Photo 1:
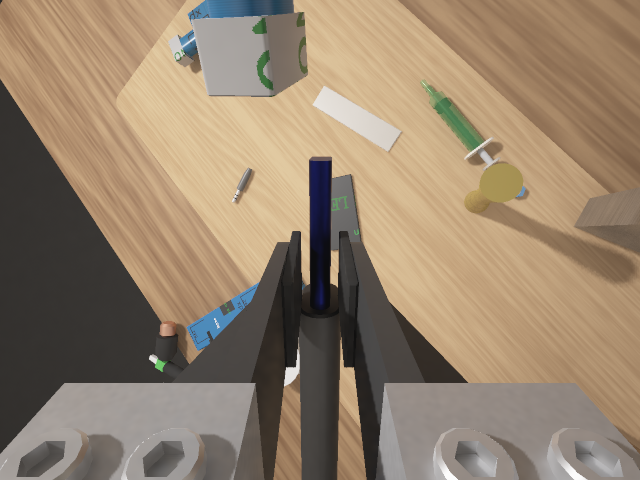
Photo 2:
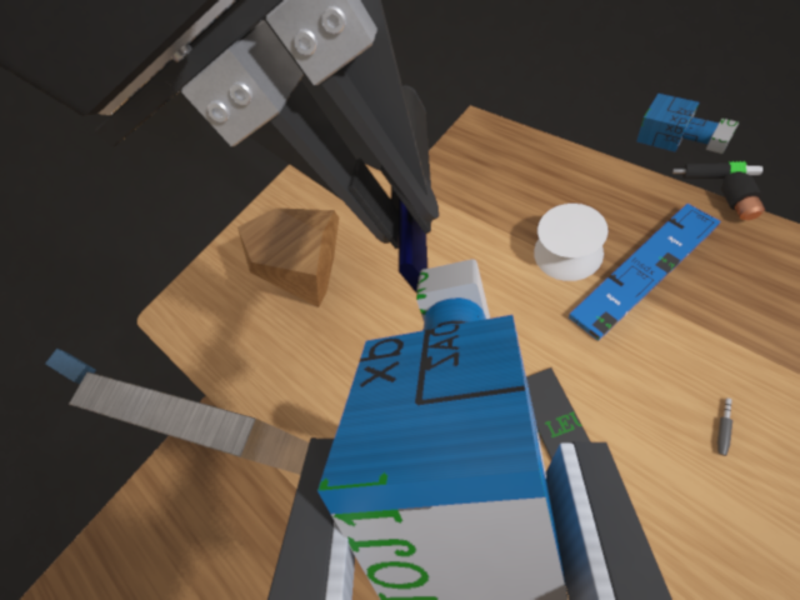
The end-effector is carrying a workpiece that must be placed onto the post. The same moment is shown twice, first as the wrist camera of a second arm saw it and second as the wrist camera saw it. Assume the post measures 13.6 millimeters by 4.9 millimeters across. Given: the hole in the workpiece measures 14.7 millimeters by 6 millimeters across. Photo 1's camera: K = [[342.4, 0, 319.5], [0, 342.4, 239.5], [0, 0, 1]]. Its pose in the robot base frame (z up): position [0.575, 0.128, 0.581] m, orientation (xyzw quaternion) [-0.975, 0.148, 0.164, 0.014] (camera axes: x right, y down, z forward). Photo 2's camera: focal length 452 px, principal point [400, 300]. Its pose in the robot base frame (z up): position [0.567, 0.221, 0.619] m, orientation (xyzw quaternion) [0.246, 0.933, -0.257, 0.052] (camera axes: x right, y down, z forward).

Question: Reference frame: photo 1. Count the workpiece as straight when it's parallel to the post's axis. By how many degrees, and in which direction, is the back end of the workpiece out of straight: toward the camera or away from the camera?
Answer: 16°, toward the camera
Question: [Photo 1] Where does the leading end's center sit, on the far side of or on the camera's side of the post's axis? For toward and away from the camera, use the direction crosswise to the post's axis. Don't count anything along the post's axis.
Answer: far side
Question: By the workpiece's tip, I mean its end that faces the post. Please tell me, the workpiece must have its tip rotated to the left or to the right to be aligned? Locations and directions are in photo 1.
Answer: To the left.
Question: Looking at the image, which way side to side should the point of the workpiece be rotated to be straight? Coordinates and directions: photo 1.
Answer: Left
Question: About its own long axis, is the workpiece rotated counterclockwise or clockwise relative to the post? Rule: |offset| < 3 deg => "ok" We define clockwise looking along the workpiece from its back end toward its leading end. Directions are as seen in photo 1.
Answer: clockwise
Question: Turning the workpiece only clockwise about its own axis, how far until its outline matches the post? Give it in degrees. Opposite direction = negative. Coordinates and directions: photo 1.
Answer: -13
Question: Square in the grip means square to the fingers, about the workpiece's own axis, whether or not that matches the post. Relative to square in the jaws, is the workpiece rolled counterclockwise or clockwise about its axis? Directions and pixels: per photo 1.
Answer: counterclockwise
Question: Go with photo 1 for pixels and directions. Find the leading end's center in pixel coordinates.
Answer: [262, 84]
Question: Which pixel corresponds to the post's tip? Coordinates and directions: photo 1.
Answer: [321, 158]
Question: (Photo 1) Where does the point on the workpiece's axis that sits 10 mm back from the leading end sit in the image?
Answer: [255, 30]
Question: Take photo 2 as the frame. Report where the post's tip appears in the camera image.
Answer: [413, 279]
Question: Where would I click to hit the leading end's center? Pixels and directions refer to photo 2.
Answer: [457, 302]
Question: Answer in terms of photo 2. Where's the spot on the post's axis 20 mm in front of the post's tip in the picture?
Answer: [415, 332]
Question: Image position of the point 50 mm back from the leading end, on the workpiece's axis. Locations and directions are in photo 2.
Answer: [453, 459]
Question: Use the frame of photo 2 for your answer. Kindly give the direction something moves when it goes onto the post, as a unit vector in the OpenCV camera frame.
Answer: [0.01, -0.72, 0.69]
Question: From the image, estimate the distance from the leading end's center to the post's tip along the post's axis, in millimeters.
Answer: 15.3 mm
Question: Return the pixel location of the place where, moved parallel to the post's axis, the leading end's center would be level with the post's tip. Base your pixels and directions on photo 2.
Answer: [453, 263]
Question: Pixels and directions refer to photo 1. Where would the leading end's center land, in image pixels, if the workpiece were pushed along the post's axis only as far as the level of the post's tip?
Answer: [265, 158]
